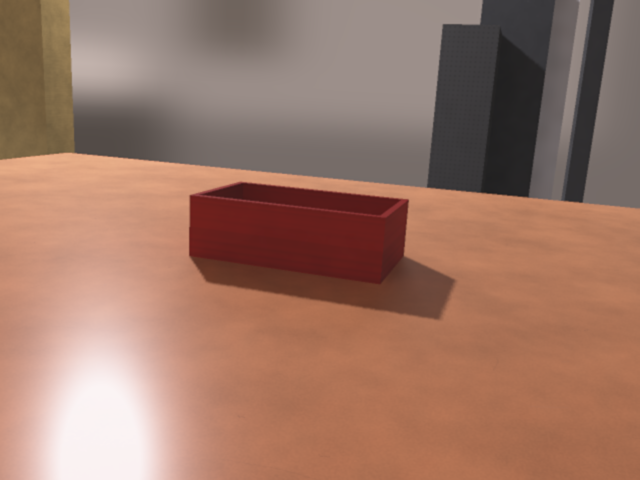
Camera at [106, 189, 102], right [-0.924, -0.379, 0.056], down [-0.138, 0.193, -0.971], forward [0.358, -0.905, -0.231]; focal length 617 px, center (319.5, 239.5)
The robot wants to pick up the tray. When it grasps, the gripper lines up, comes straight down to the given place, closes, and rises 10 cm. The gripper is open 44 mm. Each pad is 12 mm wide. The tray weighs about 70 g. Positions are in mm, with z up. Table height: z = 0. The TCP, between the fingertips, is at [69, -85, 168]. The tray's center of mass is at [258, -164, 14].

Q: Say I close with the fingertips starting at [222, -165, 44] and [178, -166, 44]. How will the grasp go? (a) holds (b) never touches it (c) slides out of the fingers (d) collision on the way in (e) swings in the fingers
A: b
